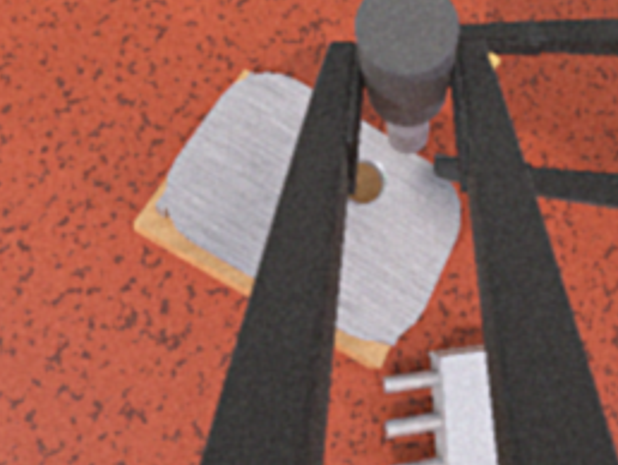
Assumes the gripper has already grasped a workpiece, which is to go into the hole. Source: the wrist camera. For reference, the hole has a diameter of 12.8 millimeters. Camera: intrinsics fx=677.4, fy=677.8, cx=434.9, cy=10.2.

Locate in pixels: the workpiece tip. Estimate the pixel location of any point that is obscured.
(407, 134)
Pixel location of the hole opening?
(364, 181)
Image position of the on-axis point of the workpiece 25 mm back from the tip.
(407, 108)
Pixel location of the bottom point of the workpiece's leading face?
(407, 151)
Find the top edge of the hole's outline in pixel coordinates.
(365, 159)
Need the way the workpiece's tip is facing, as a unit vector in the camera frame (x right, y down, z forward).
[-0.04, 0.40, 0.92]
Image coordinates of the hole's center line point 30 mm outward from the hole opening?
(391, 160)
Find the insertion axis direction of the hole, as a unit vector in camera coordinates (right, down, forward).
[-0.33, 0.39, 0.86]
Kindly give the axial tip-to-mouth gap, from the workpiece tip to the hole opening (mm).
36.0
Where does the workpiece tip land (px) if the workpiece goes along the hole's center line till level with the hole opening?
(372, 162)
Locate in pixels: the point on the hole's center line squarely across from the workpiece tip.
(398, 156)
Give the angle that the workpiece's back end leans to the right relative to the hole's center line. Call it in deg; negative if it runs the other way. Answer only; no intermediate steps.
-17
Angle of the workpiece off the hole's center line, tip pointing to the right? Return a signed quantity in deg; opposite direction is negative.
+17
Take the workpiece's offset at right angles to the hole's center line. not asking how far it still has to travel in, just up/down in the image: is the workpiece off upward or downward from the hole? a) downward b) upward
b
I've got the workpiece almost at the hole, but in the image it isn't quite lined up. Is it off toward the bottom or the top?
top
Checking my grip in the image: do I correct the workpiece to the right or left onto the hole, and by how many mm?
Left, 2.4 mm
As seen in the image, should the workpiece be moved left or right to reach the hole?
Left
